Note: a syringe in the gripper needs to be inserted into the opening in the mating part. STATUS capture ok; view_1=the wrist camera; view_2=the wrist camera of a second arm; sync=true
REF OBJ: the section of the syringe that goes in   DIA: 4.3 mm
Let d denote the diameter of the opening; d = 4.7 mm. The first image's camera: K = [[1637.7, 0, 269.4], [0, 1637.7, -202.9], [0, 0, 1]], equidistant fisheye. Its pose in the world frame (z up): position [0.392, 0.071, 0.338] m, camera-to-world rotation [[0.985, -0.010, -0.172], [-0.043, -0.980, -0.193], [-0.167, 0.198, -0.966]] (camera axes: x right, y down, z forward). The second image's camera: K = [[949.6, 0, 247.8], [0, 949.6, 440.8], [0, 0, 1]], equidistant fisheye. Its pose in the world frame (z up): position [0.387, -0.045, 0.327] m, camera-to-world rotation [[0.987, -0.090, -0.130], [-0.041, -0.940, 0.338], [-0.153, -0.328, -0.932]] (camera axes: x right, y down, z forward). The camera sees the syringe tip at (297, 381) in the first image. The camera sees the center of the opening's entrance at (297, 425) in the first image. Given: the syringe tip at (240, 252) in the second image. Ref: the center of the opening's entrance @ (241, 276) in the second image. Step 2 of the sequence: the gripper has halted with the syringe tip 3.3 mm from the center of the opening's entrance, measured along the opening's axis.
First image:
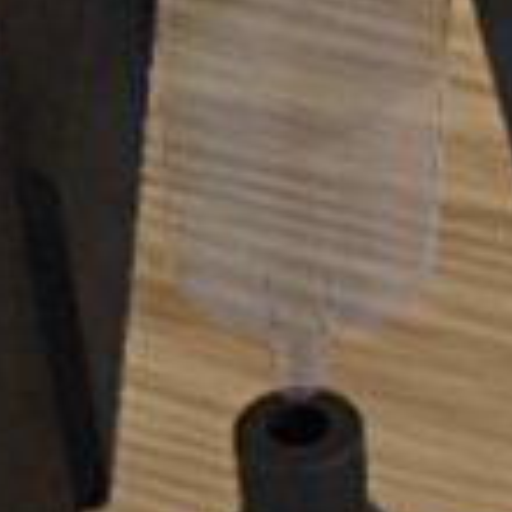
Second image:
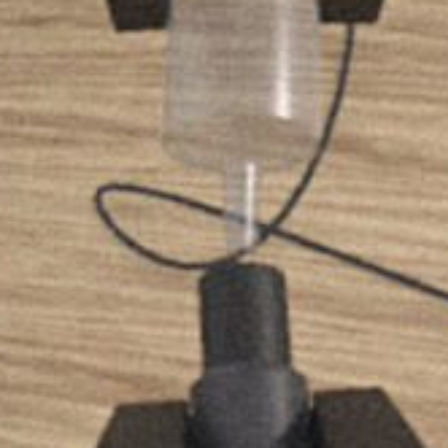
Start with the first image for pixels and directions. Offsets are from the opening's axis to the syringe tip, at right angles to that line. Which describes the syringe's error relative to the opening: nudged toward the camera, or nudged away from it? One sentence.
It's nudged away from the camera.
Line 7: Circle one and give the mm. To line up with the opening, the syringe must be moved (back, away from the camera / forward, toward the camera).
Forward, toward the camera, 1.2 mm
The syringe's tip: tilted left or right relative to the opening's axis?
Left
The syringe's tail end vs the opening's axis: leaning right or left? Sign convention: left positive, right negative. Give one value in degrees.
-4.0
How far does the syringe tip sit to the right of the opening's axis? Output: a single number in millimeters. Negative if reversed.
+0.2
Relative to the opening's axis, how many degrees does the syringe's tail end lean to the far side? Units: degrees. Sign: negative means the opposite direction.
-3.8
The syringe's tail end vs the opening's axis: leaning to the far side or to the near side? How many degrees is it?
Near side, 3.8°
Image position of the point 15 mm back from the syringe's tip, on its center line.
(299, 220)
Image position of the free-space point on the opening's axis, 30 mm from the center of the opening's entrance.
(267, 70)
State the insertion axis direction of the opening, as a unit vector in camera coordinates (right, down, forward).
[0.07, 0.93, 0.36]
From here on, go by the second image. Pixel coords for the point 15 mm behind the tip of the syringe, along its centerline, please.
(242, 128)
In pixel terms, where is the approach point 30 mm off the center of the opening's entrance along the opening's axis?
(225, 43)
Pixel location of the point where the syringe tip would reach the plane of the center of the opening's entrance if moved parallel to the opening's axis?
(242, 279)
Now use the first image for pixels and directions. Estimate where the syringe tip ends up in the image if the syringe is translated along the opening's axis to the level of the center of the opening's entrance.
(300, 414)
